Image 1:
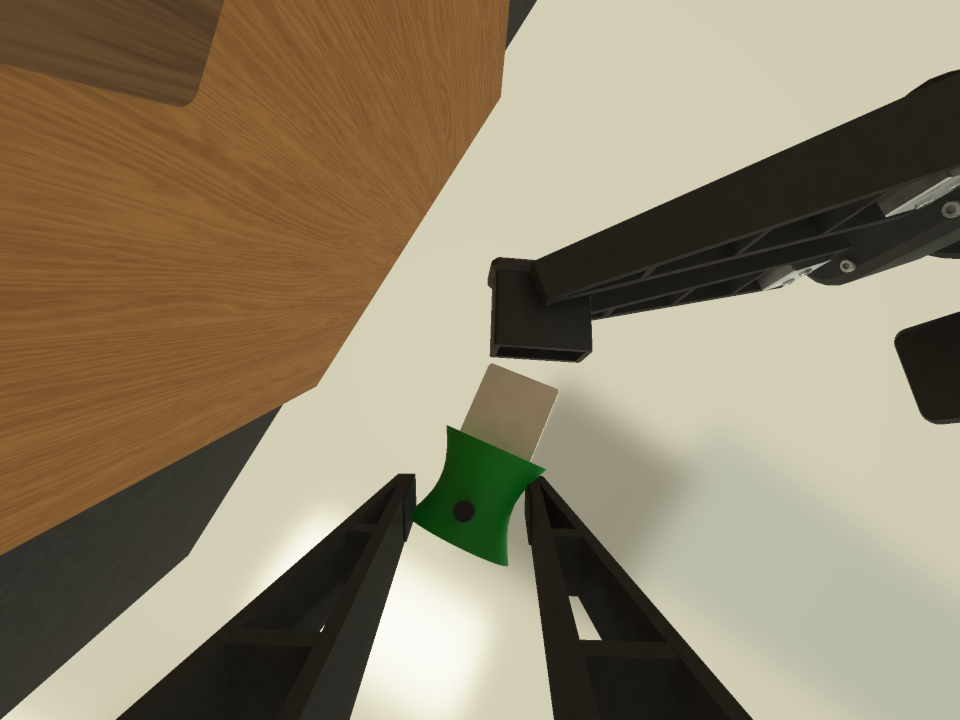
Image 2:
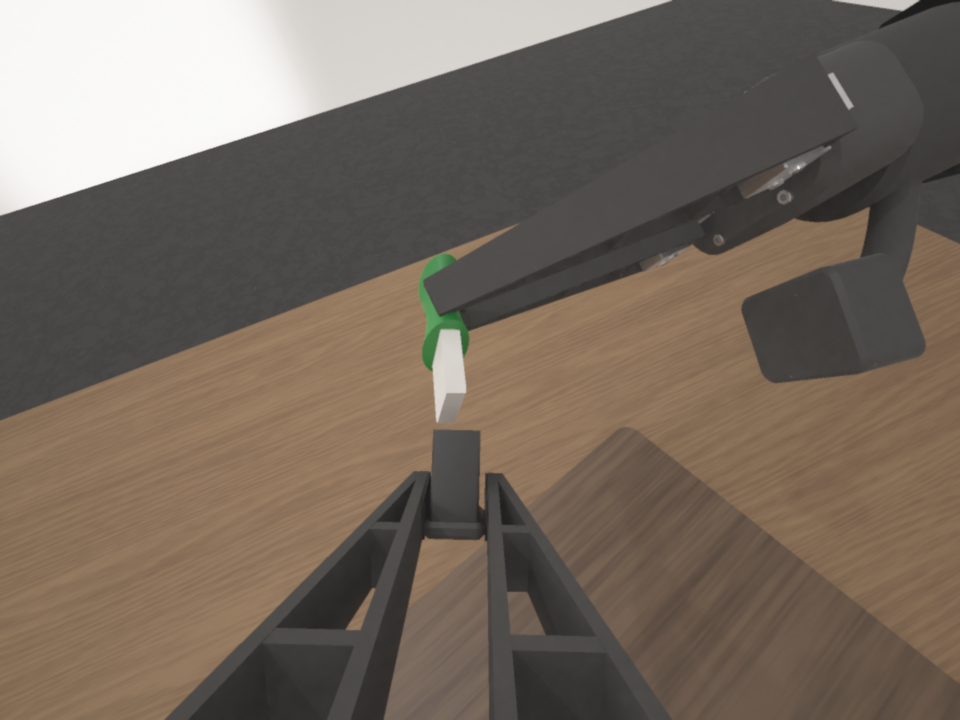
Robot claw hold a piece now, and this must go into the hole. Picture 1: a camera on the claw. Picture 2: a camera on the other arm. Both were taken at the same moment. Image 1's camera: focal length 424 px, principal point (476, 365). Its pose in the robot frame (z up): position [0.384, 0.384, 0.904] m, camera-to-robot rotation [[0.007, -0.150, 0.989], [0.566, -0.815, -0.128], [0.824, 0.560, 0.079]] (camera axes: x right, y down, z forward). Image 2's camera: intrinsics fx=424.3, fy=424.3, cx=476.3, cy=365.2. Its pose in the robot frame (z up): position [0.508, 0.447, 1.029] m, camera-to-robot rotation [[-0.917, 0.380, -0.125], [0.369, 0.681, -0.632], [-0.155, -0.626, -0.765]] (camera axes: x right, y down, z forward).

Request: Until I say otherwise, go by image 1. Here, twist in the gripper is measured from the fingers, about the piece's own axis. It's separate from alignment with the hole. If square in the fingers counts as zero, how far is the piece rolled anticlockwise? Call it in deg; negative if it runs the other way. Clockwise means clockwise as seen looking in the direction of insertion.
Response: 8
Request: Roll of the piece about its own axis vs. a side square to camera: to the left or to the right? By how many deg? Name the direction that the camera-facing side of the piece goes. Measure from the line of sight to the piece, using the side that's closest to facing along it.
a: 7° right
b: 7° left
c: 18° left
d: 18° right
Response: b
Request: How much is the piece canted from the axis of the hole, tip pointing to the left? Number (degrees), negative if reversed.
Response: -22
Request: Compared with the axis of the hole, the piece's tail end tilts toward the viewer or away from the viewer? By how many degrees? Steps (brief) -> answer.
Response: If it were straight, the piece would be seen about 76° from end-on
It's seen about 80° from end-on
Its tail end leans 80 - 76 = 4° away from the viewer, so its tip points toward the viewer
Final answer: 4° away
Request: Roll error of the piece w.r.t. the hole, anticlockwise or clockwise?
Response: Anticlockwise
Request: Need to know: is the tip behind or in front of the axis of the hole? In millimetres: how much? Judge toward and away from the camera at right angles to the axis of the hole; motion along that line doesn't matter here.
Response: 2.1 mm behind
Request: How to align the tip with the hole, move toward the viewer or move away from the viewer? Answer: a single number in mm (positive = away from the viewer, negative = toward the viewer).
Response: -2.1
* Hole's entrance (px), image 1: (539, 354)
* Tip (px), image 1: (524, 377)
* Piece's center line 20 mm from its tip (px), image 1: (497, 442)
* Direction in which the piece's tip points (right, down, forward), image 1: [0.40, -0.90, 0.15]
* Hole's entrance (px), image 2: (459, 430)
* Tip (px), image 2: (450, 408)
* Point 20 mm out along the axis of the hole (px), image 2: (461, 361)
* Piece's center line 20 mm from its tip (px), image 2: (445, 352)
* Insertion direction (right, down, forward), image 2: [-0.02, 0.99, -0.17]
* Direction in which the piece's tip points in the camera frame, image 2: [0.11, 0.85, -0.51]
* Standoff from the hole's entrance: 6.5 mm
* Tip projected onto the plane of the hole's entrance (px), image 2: (449, 430)
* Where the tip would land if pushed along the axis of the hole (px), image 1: (524, 356)
